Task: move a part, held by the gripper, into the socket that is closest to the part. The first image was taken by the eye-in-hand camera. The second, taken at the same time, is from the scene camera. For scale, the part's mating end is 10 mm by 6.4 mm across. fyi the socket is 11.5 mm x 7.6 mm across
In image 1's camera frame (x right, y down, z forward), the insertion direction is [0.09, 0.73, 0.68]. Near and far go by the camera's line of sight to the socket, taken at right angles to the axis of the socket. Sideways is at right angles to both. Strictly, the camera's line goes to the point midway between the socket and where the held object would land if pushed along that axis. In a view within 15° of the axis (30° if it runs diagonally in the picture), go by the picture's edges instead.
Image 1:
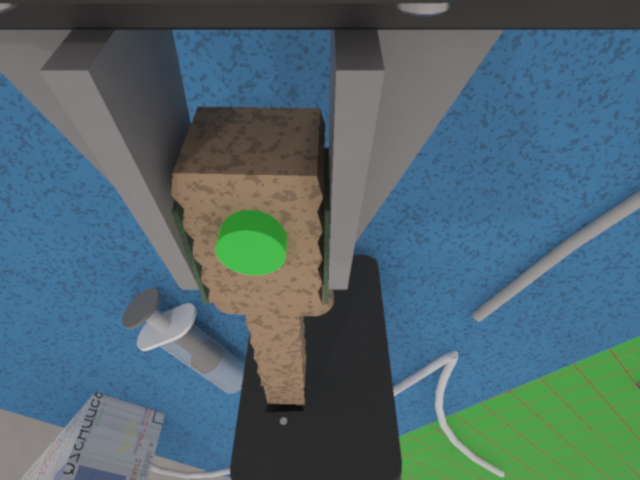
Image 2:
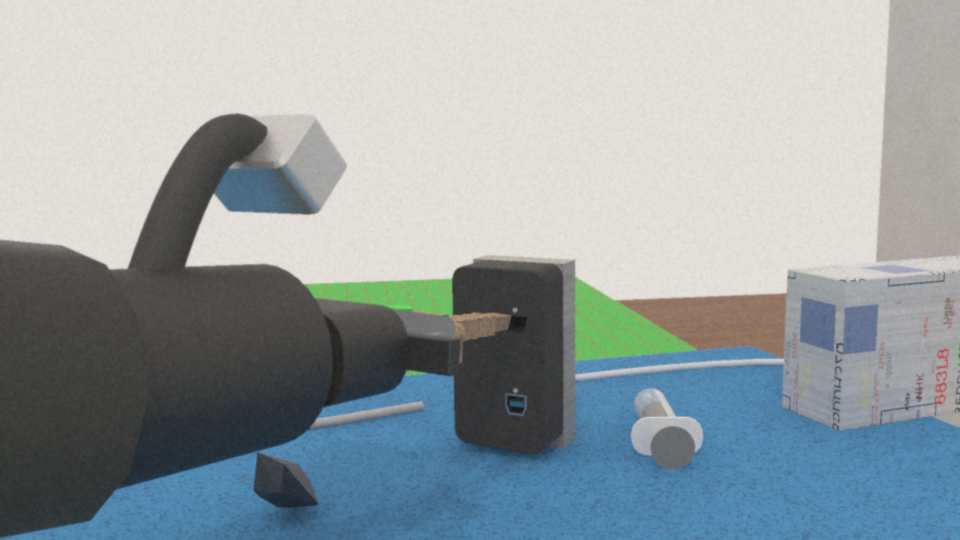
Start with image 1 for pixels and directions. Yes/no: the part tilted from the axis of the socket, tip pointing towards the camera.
no

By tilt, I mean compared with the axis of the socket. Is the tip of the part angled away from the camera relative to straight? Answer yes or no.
yes

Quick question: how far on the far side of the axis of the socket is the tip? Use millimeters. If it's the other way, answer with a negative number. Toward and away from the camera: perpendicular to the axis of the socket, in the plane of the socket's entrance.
-3.7
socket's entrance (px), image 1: x=285, y=399
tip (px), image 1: x=287, y=393
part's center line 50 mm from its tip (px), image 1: x=272, y=288
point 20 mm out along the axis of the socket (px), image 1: x=274, y=362
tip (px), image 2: x=501, y=321
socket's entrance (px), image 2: x=515, y=324
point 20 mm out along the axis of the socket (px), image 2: x=495, y=333
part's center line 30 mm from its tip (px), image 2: x=464, y=327
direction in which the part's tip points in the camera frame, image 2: [0.53, -0.03, 0.85]
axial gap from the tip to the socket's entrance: 9.6 mm
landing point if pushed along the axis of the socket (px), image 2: x=510, y=317
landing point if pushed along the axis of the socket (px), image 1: x=291, y=409
